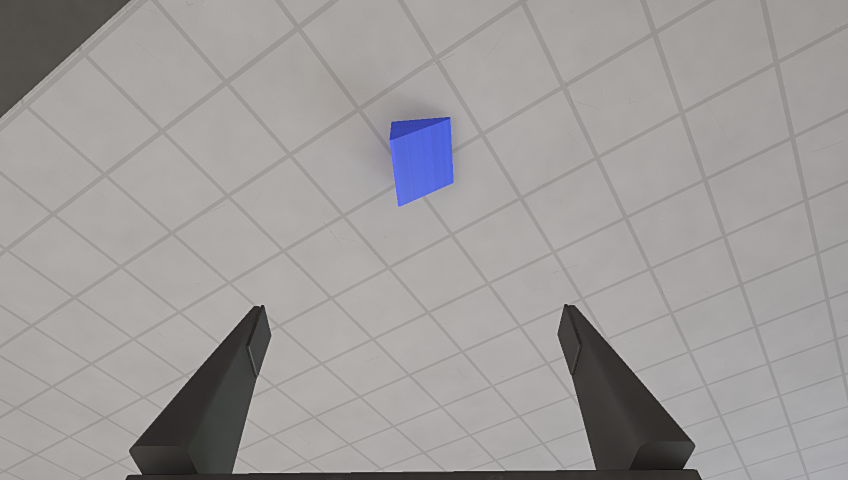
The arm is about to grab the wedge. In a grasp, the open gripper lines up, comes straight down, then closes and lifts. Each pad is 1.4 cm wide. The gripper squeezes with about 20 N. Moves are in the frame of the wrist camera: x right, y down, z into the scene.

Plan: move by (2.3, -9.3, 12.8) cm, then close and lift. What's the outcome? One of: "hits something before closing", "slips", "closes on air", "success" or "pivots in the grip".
slips

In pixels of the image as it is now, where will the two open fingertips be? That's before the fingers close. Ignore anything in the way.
(378, 124) and (538, 125)

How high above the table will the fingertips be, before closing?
1.5 cm
